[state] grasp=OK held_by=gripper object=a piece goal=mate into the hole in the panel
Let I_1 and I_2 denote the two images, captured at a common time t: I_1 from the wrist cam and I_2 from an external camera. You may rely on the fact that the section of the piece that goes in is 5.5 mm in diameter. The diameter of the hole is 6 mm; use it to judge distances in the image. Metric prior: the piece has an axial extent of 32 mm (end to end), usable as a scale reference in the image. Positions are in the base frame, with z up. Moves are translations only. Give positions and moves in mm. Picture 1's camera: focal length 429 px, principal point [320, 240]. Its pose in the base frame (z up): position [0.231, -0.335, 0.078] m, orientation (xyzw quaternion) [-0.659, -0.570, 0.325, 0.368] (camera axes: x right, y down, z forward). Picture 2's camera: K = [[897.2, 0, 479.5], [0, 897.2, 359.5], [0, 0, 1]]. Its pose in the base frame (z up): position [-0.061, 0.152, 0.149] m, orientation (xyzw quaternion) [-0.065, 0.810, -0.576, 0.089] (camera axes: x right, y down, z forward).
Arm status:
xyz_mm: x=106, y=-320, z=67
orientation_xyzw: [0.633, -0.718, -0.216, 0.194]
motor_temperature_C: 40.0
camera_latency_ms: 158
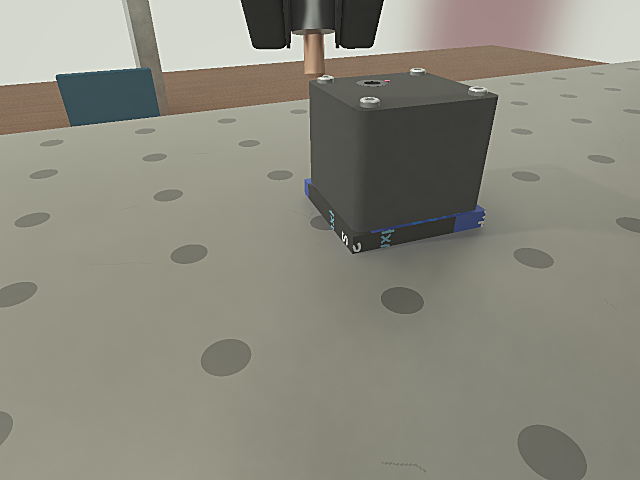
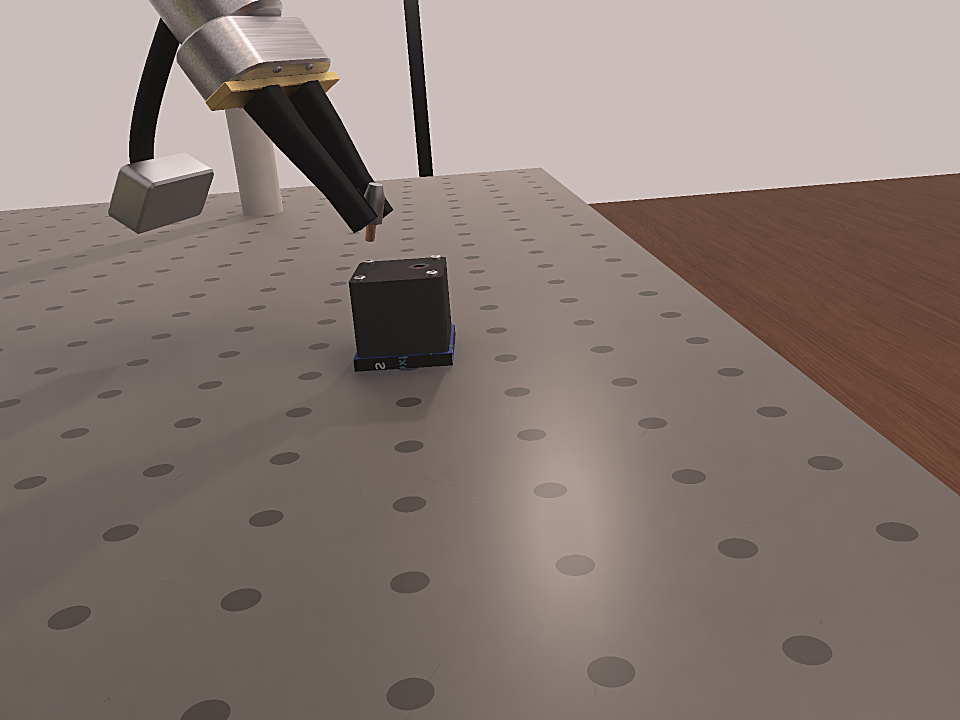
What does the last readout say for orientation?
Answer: [0.633, -0.718, -0.216, 0.194]
